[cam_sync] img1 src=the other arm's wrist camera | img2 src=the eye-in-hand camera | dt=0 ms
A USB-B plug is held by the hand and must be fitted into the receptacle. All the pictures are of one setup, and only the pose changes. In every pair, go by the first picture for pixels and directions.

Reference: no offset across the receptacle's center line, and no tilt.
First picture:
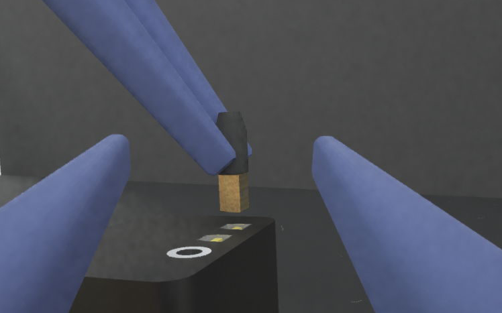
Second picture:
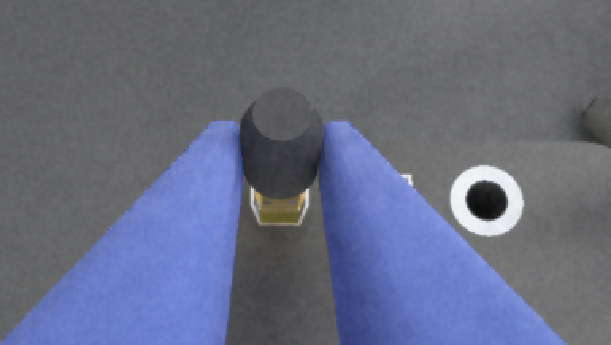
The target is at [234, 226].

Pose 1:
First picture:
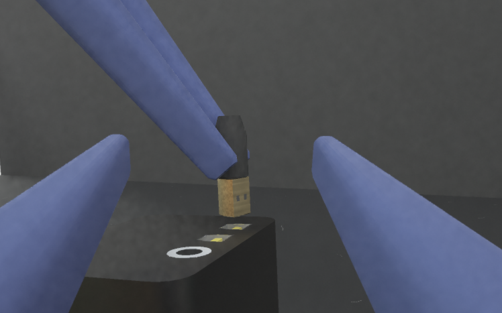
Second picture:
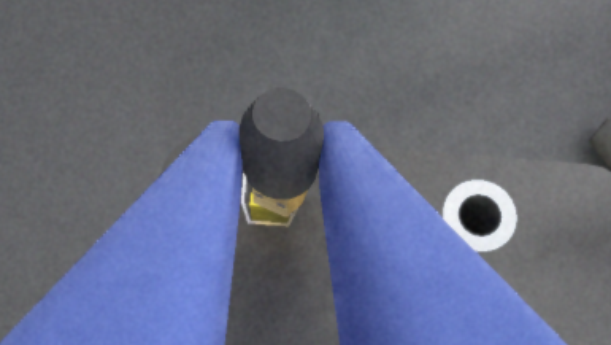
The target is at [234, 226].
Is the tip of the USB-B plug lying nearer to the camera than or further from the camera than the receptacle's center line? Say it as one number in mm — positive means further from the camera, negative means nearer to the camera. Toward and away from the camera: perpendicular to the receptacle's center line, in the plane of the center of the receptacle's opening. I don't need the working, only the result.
-1.4
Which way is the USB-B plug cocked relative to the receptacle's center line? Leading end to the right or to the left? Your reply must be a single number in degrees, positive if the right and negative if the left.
0
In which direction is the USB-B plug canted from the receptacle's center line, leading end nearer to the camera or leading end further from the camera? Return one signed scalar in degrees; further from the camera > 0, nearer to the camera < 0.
0
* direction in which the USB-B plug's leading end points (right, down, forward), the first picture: [0.05, 0.99, 0.10]
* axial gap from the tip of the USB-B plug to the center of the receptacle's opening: 4.2 mm

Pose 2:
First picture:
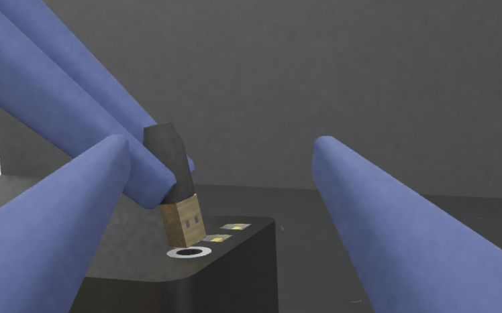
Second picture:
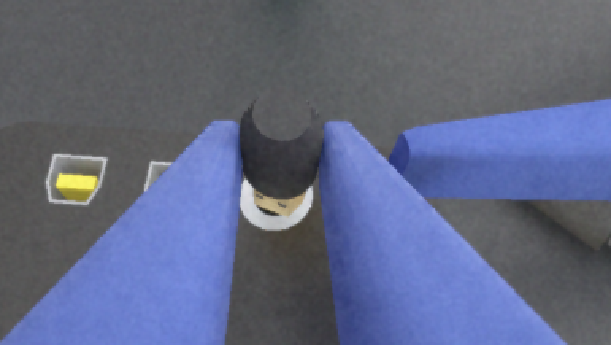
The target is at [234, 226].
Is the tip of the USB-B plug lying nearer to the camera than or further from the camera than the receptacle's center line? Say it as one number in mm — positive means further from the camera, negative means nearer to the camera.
-31.3
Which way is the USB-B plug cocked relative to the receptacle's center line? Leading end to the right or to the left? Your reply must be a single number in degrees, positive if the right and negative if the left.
10
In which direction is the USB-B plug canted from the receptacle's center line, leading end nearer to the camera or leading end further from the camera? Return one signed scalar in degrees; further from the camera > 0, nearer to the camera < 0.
4
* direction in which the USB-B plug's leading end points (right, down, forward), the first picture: [0.22, 0.96, 0.18]
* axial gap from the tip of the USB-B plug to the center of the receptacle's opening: 2.7 mm
